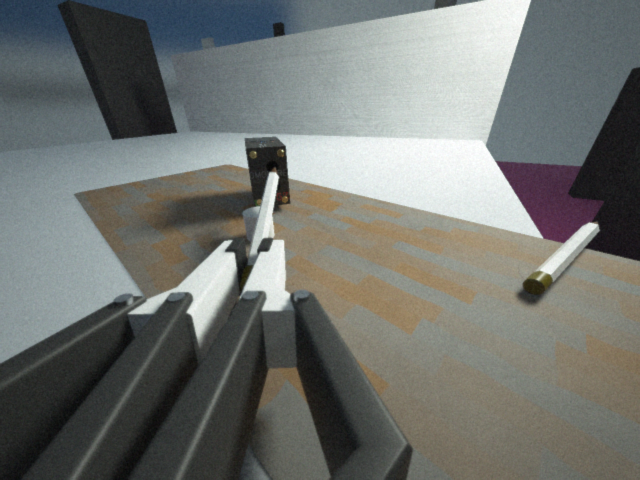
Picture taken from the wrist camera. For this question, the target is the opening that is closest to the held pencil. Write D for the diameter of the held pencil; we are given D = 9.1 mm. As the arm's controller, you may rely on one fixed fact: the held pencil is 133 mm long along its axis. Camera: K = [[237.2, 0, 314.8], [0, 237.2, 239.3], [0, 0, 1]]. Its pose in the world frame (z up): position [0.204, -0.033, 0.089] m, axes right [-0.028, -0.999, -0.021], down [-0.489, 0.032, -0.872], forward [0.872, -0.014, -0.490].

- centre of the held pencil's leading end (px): [275, 167]
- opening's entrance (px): [272, 166]
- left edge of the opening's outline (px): [266, 167]
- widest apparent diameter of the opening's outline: 13 px
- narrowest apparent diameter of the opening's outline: 12 px
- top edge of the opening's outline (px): [271, 160]
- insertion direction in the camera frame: [-0.26, -0.47, 0.85]
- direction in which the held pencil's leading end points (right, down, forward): [-0.03, -0.66, 0.75]
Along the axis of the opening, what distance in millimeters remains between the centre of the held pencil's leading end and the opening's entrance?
Can't tell exactly when looking along the axis: probably 0 to 15 mm. A look from the side would help.
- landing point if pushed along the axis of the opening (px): [274, 166]
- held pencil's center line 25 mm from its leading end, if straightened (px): [278, 173]
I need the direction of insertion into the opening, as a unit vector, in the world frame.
[0.97, 0.23, 0.00]
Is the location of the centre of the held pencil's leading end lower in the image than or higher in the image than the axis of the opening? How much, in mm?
0.3 mm higher
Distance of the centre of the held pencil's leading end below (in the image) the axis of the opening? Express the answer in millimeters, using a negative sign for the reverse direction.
-0.3
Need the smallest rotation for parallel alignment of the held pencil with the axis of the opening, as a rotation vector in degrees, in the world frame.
[-3, 12, 13]
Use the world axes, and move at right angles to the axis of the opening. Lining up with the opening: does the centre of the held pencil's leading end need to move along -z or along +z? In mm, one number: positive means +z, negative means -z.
-0.3
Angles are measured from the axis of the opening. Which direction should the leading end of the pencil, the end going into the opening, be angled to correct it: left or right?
left
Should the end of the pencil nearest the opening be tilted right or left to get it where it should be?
left
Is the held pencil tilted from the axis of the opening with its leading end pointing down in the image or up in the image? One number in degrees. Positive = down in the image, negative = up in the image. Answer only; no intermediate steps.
-12.6
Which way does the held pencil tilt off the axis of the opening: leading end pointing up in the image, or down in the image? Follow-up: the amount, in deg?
12.6° up
